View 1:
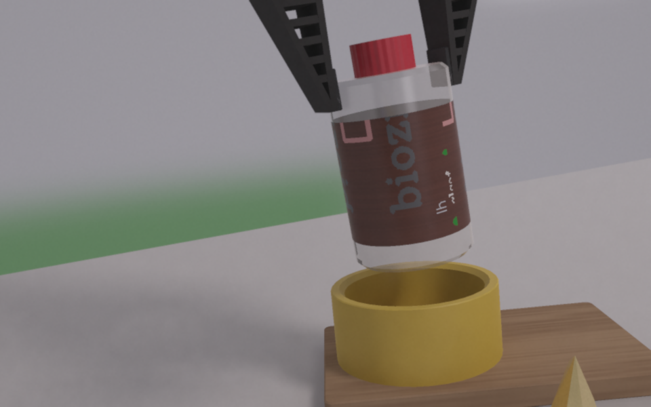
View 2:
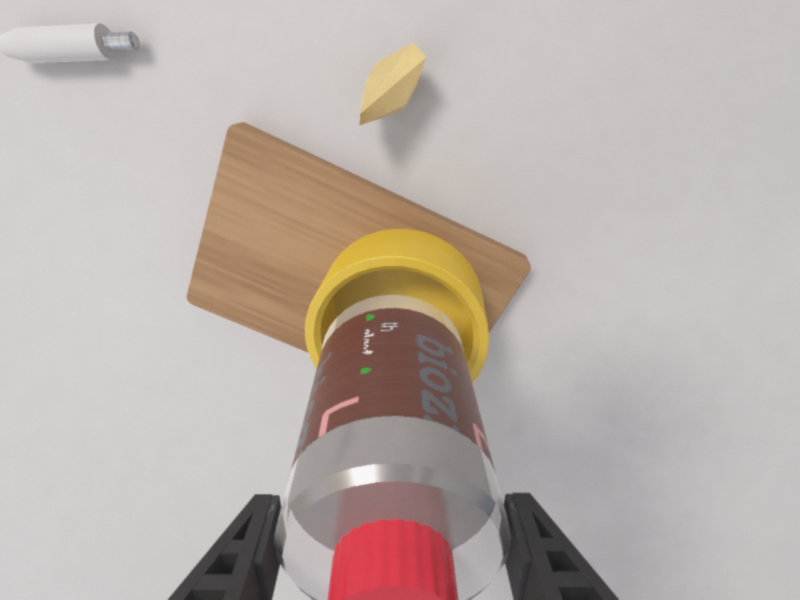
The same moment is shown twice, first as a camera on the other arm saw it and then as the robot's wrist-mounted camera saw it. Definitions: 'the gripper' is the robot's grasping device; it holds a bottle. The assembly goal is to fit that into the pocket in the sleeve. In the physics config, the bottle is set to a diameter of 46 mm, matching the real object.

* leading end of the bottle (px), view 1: (414, 253)
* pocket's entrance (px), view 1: (413, 282)
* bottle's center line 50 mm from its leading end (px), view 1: (394, 127)
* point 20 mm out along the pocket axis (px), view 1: (409, 233)
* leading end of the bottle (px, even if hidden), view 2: (392, 354)
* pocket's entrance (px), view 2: (395, 342)
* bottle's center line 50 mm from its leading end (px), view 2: (392, 473)
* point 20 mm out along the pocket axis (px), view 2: (390, 376)
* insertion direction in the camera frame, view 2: [0.08, -0.46, 0.88]
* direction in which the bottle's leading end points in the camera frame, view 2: [-0.01, -0.46, 0.89]
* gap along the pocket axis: 12.3 mm
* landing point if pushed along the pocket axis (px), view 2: (395, 335)
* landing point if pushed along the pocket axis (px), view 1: (417, 283)
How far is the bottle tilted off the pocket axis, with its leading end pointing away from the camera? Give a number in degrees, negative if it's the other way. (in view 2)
1
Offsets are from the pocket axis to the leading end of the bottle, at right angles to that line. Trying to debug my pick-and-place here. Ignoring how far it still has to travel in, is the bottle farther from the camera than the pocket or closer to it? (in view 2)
Closer
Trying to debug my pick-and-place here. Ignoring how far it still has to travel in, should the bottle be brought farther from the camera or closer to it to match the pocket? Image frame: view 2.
Farther
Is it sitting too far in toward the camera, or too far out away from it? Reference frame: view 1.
Too far in toward the camera
